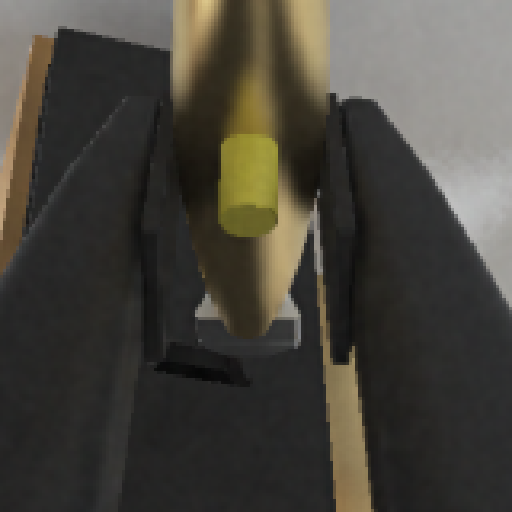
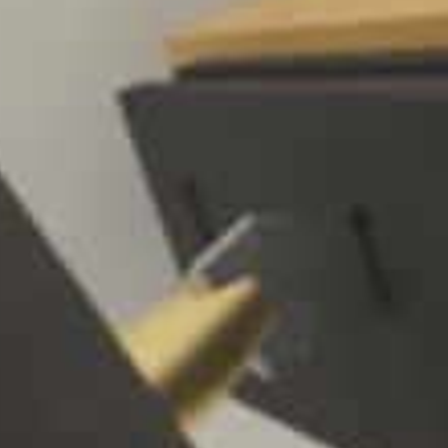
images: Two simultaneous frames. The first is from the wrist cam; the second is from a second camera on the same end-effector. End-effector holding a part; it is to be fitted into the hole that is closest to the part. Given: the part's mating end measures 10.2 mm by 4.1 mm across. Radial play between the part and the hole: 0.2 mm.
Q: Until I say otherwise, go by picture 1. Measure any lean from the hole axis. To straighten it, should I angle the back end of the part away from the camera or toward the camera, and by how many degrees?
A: Away from the camera, 17 degrees

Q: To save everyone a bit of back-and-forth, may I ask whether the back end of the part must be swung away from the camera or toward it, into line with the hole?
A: Away
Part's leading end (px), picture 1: (247, 348)
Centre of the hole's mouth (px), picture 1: (201, 361)
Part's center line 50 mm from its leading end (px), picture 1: (250, 18)
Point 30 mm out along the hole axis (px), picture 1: (284, 147)
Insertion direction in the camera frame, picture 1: [-0.27, 0.81, 0.51]
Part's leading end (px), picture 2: (309, 242)
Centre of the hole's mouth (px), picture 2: (371, 269)
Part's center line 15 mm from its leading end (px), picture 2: (165, 372)
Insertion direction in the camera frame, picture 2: [0.92, -0.37, 0.15]
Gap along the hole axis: 4.1 mm
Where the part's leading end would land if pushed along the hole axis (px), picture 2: (359, 221)
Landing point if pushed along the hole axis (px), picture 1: (236, 373)
